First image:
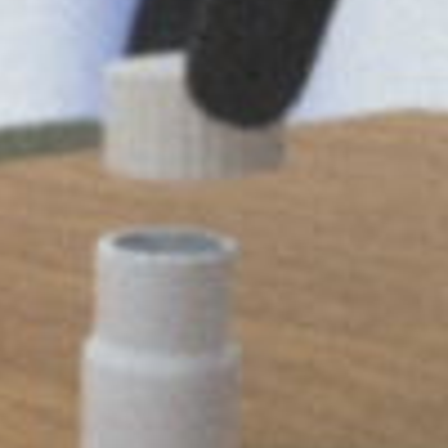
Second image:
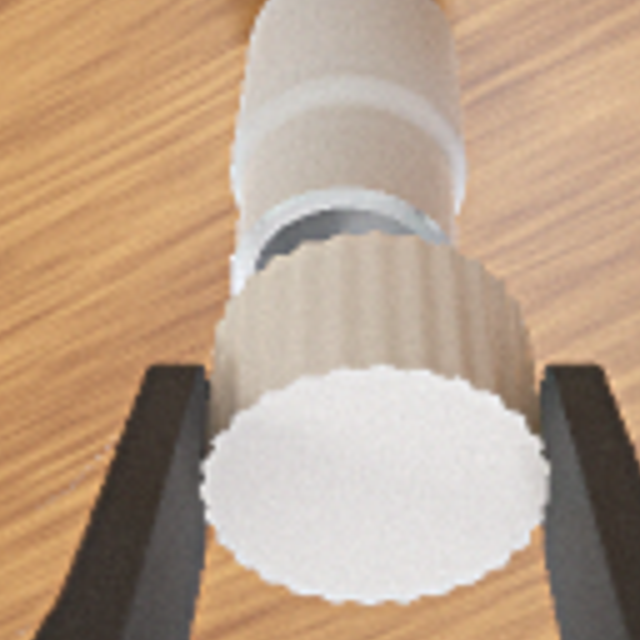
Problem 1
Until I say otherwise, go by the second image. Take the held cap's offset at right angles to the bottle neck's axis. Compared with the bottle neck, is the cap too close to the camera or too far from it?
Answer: Too close
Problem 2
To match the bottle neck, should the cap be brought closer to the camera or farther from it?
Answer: Farther
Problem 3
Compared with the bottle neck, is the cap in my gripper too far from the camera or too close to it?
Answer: It's too close to the camera.
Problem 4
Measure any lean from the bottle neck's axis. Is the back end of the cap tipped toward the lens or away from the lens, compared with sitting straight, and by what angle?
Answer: Away from the lens, 3°
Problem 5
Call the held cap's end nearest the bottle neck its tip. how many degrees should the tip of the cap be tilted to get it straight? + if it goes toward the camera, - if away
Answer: -3°
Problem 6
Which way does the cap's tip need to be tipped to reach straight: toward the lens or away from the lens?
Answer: Away from the lens, by 3°.
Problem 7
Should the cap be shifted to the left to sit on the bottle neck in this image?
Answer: Yes
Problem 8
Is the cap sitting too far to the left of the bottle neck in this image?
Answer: No
